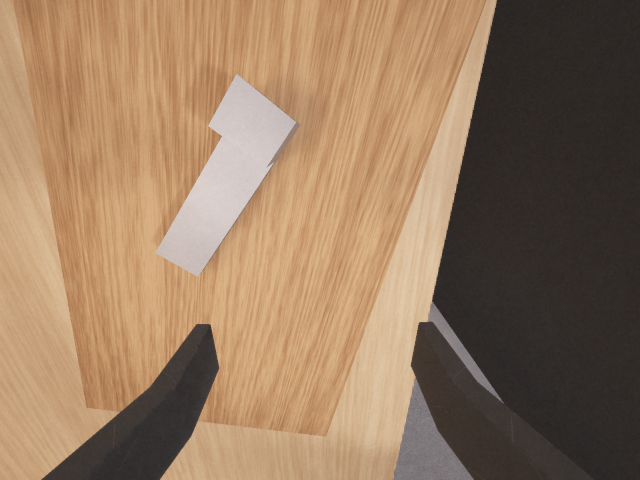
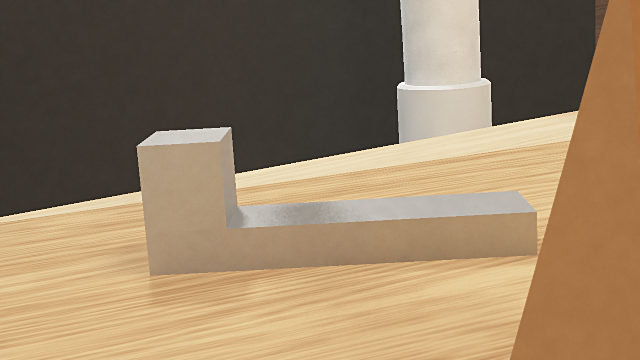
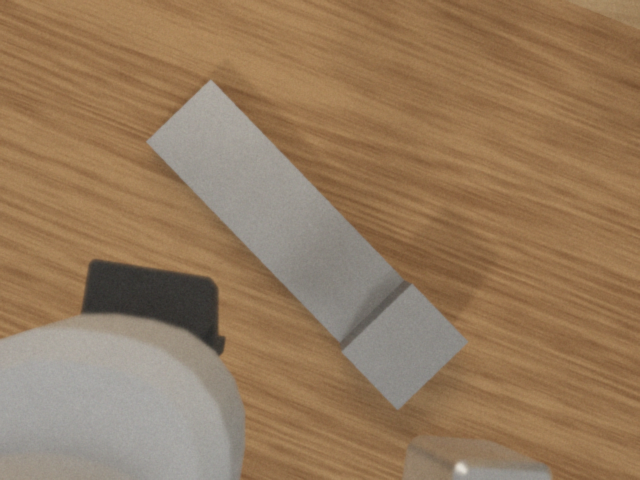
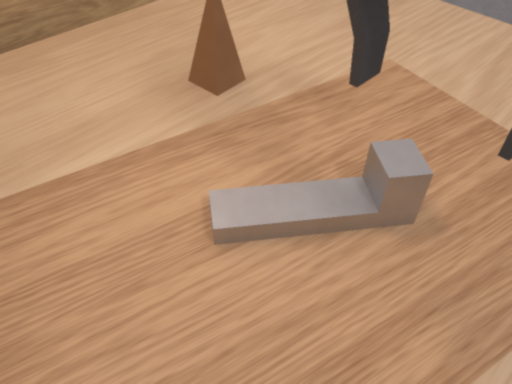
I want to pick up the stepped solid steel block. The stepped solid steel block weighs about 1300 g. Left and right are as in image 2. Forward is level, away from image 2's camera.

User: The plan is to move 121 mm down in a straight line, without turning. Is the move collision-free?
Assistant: Yes.
